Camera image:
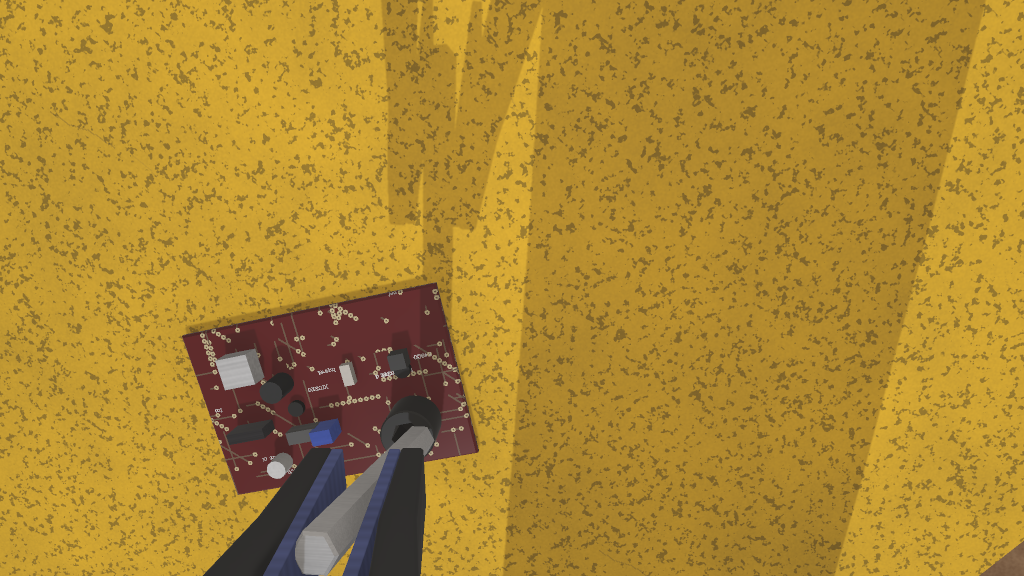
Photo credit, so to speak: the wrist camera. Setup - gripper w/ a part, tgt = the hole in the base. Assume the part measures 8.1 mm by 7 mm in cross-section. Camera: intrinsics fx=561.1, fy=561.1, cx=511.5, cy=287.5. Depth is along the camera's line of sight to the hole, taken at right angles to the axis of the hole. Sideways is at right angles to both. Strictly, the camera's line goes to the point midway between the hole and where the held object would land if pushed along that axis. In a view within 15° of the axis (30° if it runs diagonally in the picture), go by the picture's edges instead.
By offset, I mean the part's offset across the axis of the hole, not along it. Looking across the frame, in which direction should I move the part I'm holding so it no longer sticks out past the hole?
To the left.
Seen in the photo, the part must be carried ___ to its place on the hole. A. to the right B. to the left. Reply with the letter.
B
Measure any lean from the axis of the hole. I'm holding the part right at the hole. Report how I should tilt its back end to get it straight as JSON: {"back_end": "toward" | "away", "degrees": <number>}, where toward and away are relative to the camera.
{"back_end": "away", "degrees": 8}
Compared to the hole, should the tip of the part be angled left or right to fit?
Left.
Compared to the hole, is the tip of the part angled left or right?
Right.
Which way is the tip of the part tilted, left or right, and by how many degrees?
Right, 8 degrees
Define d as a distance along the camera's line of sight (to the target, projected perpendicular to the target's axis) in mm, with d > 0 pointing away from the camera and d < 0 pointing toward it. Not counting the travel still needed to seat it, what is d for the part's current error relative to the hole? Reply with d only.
-3
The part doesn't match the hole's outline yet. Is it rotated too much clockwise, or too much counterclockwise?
It's rotated too much clockwise.
